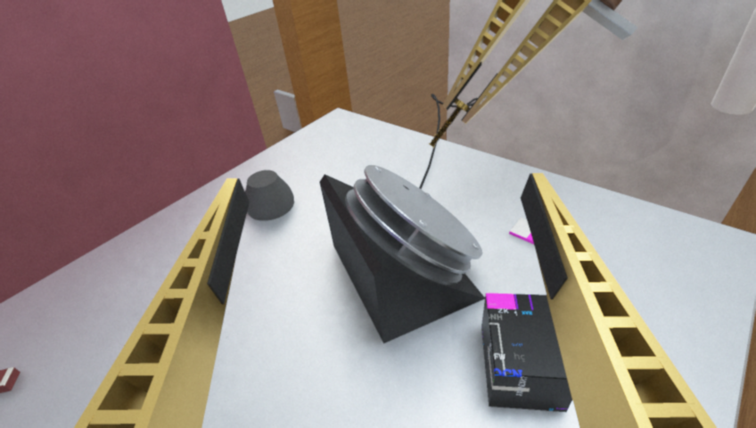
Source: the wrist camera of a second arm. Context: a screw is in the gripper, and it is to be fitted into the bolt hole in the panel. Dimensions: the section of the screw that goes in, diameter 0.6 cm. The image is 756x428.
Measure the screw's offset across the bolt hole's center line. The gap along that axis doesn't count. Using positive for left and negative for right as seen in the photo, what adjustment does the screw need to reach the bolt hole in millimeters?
-4.2 mm
